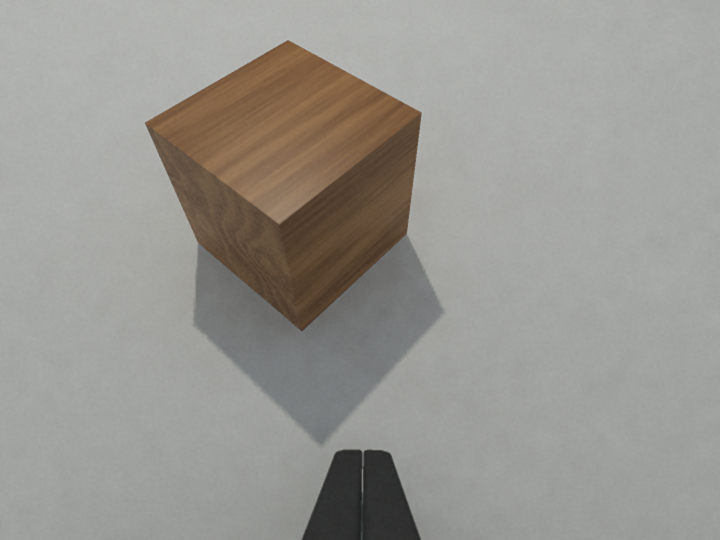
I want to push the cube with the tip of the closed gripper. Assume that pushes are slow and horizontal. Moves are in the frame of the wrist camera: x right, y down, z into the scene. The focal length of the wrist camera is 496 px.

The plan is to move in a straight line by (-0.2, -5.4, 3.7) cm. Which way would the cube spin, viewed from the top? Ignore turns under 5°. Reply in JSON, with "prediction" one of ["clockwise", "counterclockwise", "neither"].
{"prediction": "counterclockwise"}
